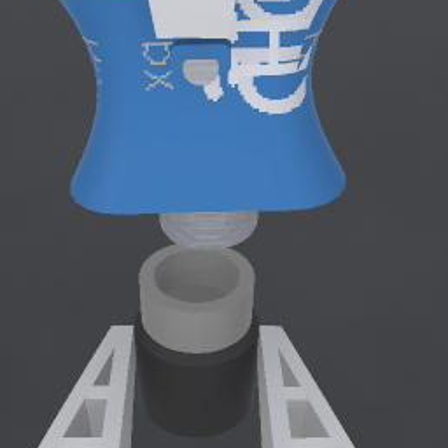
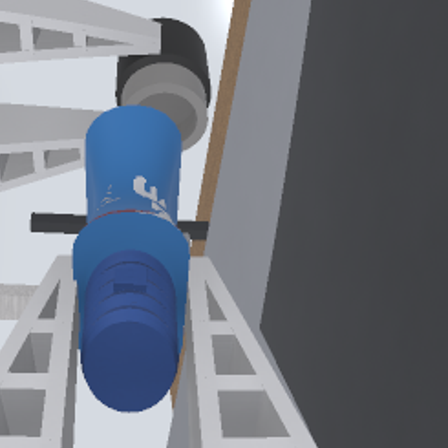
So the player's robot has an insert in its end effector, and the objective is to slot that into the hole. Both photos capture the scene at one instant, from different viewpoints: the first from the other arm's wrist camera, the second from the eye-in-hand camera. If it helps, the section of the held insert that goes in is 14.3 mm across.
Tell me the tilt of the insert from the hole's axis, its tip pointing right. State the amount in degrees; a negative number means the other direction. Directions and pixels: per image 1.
3
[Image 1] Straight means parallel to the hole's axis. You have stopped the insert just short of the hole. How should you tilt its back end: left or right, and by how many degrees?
Right, 3°
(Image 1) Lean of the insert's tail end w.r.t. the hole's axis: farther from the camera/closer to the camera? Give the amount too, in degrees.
0°
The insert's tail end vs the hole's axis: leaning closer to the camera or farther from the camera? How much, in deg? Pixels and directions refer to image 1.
0°
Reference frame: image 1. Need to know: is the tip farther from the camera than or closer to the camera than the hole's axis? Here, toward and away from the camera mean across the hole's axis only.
closer
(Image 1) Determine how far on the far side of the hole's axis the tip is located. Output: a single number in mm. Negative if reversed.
-7
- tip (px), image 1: [209, 223]
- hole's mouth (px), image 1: [196, 274]
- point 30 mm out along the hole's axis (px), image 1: [198, 111]
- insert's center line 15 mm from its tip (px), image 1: [205, 131]
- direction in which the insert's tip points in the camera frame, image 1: [0.01, 0.73, 0.69]
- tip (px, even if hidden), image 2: [133, 167]
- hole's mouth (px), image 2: [164, 120]
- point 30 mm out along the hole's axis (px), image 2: [167, 208]
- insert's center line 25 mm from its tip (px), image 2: [131, 245]
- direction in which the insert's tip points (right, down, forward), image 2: [-0.04, -0.70, 0.71]
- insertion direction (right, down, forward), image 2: [-0.04, -0.73, 0.68]
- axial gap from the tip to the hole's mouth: 15 mm
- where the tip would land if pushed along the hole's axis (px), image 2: [133, 126]
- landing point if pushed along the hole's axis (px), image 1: [207, 300]
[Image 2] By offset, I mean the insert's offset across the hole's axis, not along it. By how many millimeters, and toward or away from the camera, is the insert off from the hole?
2 mm away from the camera.
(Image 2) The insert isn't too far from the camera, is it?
Yes, it is.
